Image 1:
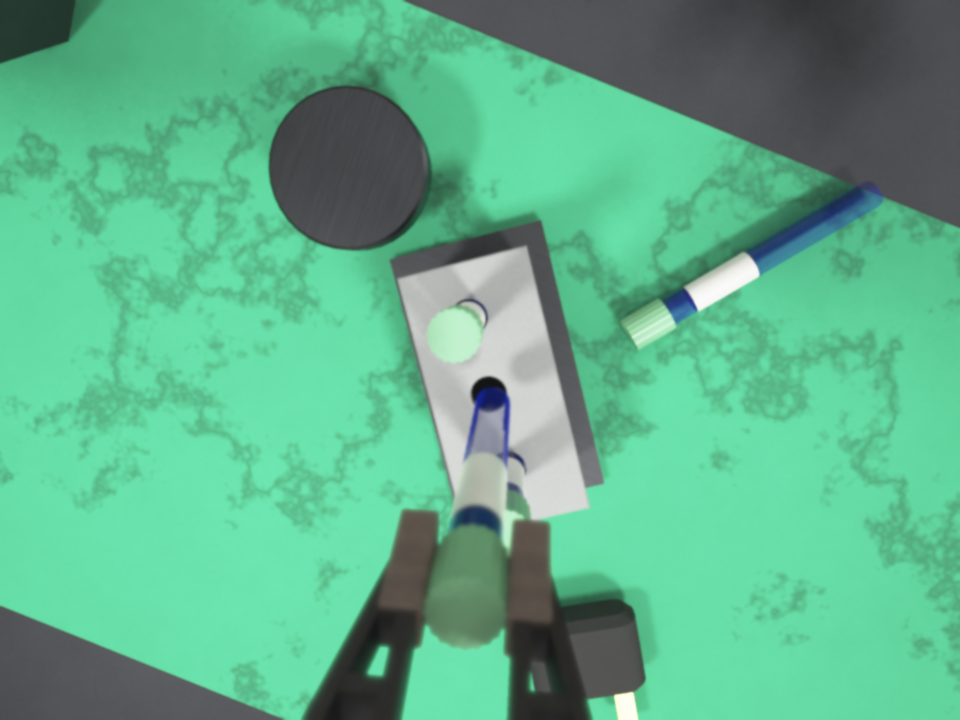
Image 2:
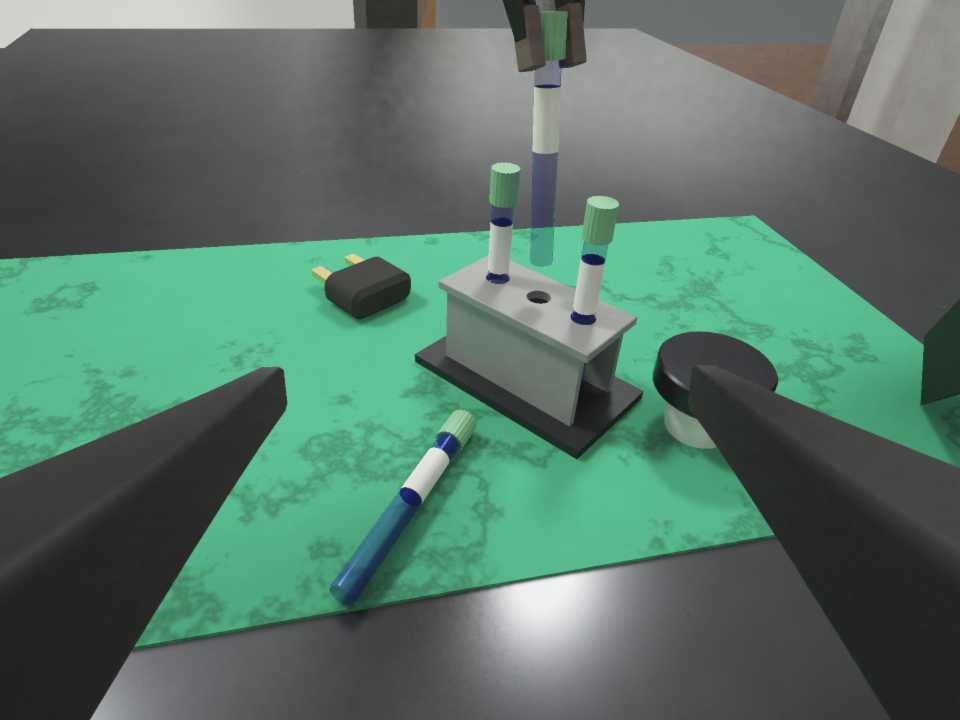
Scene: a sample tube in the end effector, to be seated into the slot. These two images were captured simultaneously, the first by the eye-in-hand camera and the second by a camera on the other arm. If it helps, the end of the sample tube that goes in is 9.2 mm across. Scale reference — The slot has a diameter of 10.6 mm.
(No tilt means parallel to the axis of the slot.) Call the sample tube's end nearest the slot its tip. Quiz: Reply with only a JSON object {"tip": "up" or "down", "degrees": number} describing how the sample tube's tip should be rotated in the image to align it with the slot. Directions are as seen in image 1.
{"tip": "down", "degrees": 7}
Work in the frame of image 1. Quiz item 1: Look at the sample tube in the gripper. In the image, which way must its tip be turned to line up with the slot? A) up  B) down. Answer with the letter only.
B
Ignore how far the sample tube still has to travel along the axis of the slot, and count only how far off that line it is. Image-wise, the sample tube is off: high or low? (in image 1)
High
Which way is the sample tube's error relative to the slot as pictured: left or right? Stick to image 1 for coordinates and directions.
Right
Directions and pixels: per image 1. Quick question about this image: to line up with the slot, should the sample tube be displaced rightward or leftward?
It should be displaced leftward.
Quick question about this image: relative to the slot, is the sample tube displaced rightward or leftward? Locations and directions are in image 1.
It's displaced rightward.
